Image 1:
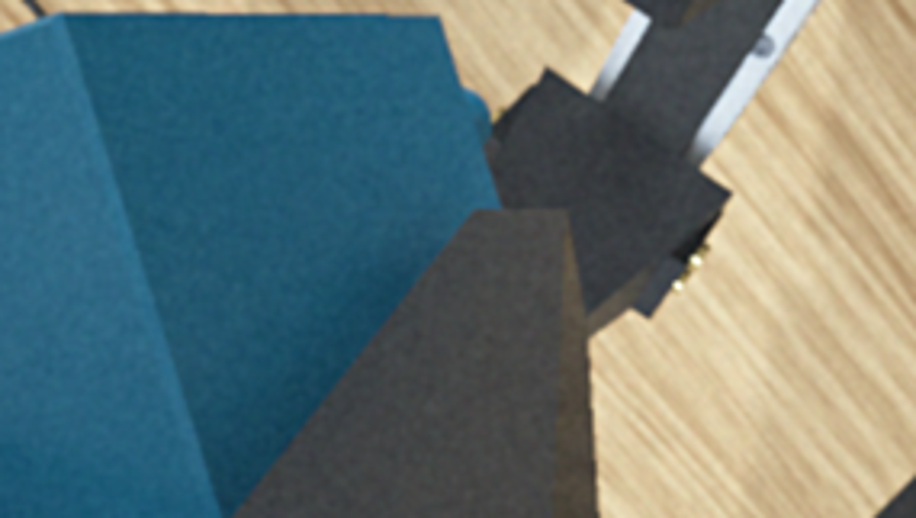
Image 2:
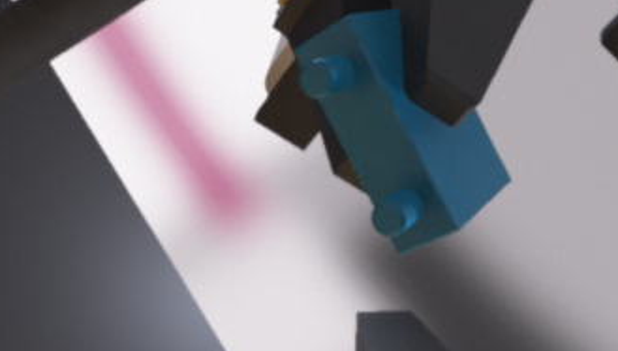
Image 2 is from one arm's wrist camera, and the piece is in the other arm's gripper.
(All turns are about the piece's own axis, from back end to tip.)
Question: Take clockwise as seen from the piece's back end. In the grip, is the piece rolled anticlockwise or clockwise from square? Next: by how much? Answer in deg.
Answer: 17° anticlockwise
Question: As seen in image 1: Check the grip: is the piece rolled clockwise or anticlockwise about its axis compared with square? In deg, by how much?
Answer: 17° anticlockwise
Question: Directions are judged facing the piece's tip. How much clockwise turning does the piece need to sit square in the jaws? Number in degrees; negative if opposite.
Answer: -17
